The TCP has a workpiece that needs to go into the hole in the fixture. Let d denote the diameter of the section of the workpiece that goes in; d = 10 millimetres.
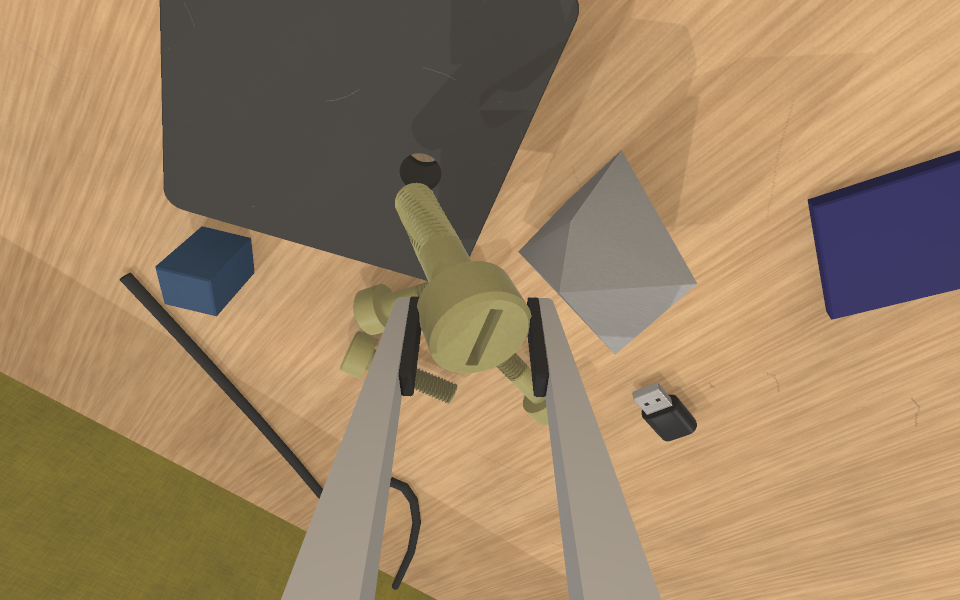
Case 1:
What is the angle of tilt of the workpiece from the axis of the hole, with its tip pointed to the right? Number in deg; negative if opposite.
-19
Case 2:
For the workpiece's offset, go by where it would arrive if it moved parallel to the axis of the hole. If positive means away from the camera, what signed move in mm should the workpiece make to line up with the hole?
+2.0 mm
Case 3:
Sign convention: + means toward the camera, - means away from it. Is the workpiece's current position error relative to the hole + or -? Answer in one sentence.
The error is +.
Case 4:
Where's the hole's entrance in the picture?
(420, 172)
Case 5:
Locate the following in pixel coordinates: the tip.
(414, 200)
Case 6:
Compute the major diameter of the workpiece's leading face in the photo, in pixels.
39
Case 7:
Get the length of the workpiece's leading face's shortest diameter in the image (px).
34
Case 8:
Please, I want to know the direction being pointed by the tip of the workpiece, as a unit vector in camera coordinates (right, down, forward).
[-0.33, -0.61, 0.72]
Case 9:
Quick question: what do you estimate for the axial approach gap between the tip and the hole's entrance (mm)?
18.5
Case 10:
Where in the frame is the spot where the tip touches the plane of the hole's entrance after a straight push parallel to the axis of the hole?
(420, 166)
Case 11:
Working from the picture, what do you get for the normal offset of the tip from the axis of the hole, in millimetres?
2.0
